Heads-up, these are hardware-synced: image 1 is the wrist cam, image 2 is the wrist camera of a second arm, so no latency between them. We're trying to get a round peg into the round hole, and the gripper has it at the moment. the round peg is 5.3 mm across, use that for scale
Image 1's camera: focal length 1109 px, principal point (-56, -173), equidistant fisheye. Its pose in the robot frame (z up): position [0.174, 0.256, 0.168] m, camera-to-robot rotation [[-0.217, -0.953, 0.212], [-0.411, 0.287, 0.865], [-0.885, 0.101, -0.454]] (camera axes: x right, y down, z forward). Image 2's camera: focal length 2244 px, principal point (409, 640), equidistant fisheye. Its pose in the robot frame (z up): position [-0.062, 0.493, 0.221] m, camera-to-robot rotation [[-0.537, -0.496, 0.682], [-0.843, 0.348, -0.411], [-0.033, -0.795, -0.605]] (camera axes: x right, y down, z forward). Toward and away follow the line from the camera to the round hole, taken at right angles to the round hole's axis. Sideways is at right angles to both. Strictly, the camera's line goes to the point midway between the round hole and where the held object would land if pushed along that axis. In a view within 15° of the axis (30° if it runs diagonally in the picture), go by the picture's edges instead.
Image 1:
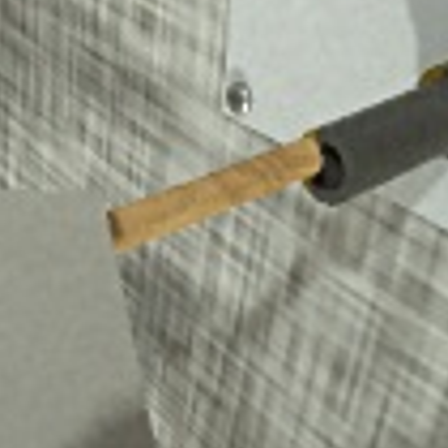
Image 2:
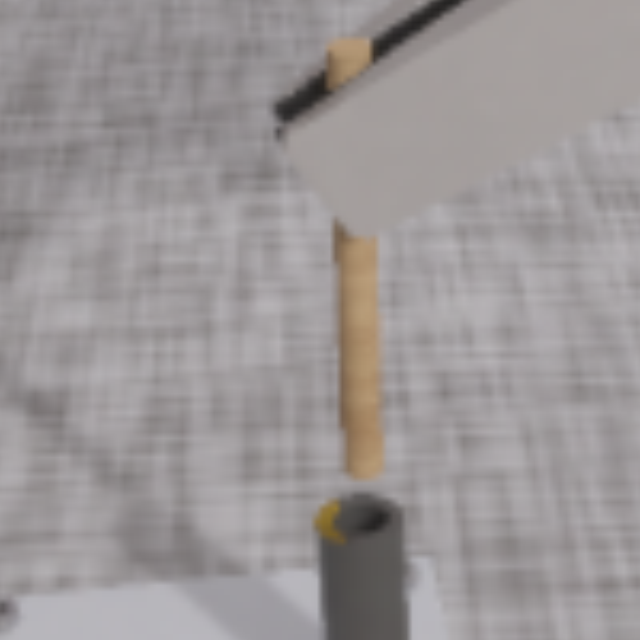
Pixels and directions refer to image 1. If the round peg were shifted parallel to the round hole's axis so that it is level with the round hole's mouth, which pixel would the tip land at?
(332, 145)
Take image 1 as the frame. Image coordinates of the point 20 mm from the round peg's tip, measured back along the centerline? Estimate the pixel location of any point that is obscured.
(199, 199)
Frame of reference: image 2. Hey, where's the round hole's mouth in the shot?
(359, 518)
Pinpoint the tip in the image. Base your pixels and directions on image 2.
(362, 468)
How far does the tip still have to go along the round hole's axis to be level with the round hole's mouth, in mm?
5.1 mm
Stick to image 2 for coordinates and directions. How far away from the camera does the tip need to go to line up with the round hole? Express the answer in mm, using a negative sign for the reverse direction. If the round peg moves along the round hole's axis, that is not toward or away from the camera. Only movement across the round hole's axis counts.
-3.9
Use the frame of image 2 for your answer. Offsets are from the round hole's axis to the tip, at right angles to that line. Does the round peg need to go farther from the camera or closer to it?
Closer to the camera, by 3.9 mm.
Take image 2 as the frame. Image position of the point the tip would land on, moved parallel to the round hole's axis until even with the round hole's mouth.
(364, 501)
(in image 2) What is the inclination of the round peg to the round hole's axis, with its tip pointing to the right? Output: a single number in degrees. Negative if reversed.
-1
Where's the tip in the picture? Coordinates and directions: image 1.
(307, 155)
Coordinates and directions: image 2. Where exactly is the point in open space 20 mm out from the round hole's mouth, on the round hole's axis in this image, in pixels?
(352, 386)
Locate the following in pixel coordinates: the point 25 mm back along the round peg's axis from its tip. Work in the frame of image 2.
(357, 299)
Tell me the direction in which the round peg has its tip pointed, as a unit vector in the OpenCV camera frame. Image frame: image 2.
[0.02, 0.80, 0.60]
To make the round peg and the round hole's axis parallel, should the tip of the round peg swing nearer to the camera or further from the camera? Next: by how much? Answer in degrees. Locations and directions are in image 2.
0 degrees
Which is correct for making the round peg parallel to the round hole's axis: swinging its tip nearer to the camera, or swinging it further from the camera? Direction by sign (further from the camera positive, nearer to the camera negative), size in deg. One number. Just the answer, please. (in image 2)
0
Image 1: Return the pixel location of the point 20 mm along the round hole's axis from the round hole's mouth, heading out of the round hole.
(220, 209)
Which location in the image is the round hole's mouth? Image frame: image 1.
(324, 167)
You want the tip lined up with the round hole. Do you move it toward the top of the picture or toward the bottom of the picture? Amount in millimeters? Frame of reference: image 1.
2.4 mm down
